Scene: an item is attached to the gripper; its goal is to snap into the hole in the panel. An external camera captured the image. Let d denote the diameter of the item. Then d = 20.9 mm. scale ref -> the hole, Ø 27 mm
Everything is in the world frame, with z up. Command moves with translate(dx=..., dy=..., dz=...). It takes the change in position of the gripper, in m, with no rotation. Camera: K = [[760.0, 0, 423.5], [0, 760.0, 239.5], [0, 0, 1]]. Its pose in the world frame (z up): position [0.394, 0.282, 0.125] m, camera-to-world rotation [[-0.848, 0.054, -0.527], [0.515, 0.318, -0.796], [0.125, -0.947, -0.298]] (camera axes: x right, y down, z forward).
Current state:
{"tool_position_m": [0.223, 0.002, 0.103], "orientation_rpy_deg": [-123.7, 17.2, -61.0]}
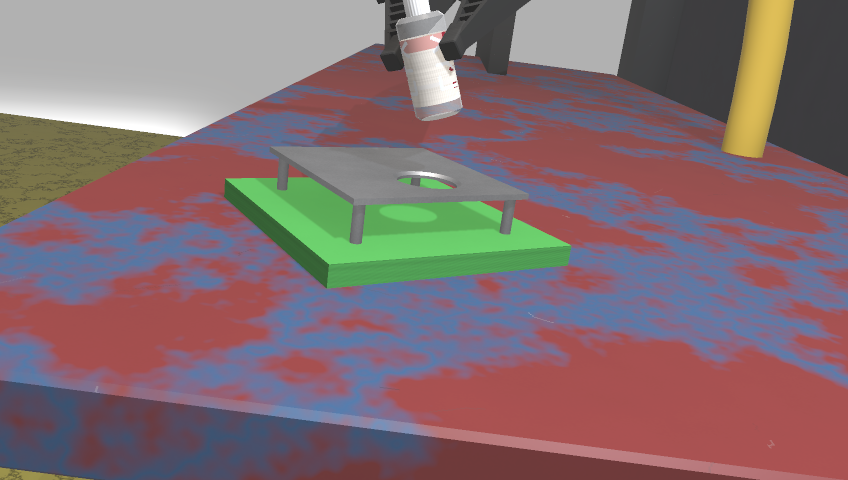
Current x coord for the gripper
0.223 m
